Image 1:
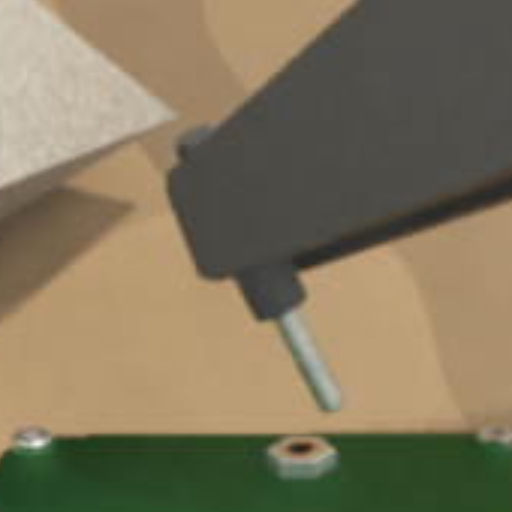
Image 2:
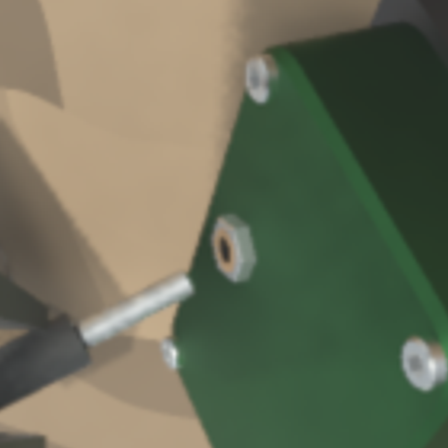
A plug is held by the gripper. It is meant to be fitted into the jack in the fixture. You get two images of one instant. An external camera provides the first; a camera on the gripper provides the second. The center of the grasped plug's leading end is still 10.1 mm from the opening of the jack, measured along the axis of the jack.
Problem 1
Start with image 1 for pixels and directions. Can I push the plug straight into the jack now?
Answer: Not yet. Swing the plug's rear end 22.0° right, pivoting on its tip. Move the plug 5.3 mm left and 8.4 mm away from the camera. Then guide it straight in.
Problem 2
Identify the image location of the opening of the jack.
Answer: (300, 448)
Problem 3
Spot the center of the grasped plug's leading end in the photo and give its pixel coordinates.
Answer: (334, 407)
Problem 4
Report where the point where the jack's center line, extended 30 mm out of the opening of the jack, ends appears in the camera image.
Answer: (288, 262)
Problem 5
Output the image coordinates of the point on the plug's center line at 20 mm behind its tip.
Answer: (274, 293)
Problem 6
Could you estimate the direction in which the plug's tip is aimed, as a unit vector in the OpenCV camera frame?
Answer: [0.37, 0.82, 0.44]
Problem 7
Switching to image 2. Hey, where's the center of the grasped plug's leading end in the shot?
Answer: (190, 279)
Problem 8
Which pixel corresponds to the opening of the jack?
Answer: (225, 250)
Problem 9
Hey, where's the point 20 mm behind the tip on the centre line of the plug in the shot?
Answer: (67, 343)
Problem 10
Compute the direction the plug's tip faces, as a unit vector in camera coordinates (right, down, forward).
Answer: [0.88, -0.46, -0.09]
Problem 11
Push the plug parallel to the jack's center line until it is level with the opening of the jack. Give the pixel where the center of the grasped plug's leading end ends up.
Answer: (254, 264)
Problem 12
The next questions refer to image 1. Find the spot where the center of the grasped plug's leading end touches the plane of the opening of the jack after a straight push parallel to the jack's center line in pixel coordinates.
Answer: (337, 470)
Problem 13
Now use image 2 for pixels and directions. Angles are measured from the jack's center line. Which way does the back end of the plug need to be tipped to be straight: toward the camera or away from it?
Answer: The back end needs to be tipped toward the camera.
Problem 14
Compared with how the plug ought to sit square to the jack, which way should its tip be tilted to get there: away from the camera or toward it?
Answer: Away from the camera
